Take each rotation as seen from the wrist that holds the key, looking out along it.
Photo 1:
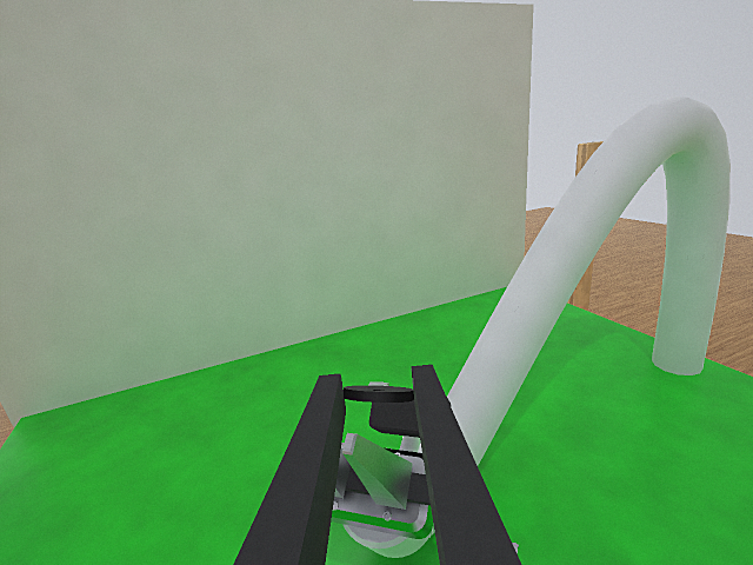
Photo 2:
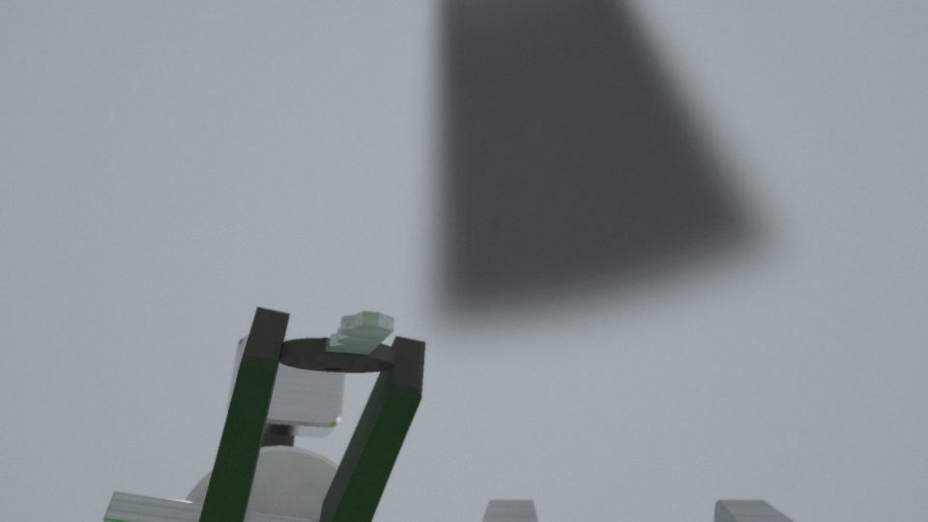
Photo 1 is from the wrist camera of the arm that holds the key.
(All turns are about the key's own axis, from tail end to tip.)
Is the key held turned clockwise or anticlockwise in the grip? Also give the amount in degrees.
clockwise, 8 deg
